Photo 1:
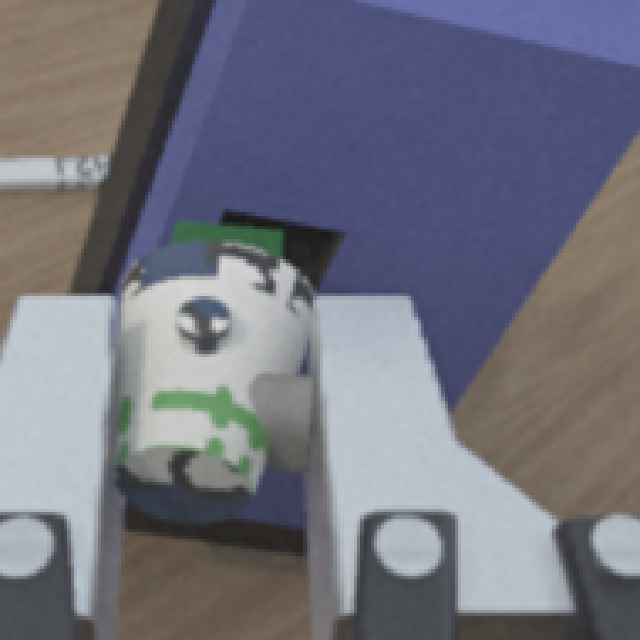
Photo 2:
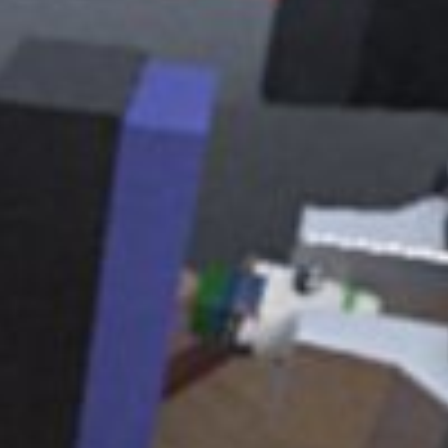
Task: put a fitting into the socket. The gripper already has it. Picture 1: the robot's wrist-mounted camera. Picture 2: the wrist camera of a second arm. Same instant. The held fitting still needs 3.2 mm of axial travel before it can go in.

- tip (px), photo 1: (229, 253)
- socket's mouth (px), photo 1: (271, 253)
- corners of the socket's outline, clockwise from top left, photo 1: (228, 213), (340, 235), (312, 291), (204, 270)
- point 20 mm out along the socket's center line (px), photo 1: (278, 416)
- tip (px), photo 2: (196, 300)
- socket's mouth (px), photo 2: (177, 296)
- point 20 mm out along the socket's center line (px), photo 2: (296, 314)
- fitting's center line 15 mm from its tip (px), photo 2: (288, 315)
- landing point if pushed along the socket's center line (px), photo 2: (177, 297)
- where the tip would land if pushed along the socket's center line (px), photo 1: (229, 229)
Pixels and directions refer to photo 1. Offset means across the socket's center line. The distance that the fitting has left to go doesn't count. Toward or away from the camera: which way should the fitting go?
Away from the camera
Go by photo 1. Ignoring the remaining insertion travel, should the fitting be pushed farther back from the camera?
Yes.
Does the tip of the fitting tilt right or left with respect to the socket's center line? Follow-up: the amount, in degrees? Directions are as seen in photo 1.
right, 8 degrees
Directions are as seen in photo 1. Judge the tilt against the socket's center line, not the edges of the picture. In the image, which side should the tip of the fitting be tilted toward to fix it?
Left
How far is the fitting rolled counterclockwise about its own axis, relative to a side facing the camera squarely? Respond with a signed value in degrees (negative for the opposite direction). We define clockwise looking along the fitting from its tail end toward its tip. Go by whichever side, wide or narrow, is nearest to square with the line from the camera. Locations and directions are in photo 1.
8
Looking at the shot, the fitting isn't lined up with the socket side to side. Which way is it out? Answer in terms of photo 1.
Left
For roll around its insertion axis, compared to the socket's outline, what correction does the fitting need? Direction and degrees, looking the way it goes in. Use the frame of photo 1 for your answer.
Clockwise 16°
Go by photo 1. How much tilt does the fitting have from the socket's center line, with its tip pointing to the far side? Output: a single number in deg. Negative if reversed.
6
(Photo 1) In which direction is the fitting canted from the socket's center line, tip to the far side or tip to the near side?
far side
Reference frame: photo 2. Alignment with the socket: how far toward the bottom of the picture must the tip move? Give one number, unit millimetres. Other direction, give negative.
-0.1
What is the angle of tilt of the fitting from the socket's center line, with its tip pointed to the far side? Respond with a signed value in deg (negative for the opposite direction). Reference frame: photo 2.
10
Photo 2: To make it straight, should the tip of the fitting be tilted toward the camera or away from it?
The tip should be tilted 10° toward the camera.
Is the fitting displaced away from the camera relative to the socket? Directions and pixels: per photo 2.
No
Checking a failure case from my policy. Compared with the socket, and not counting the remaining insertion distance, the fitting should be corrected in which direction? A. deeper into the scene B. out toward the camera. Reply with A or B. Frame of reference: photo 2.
A
